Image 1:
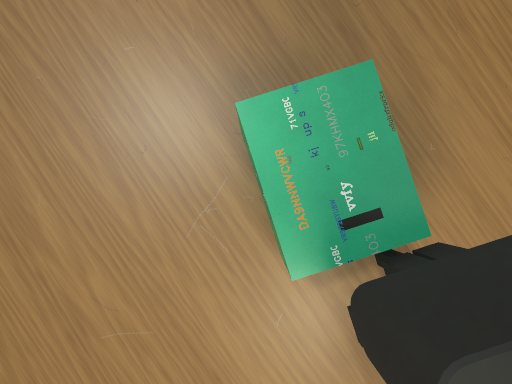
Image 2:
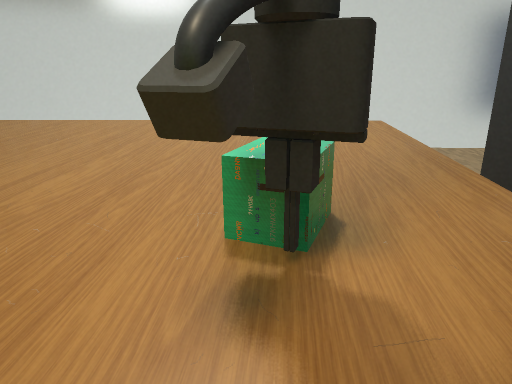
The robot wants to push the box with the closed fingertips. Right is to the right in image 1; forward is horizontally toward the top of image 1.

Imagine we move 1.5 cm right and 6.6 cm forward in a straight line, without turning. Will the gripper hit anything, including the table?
Yes
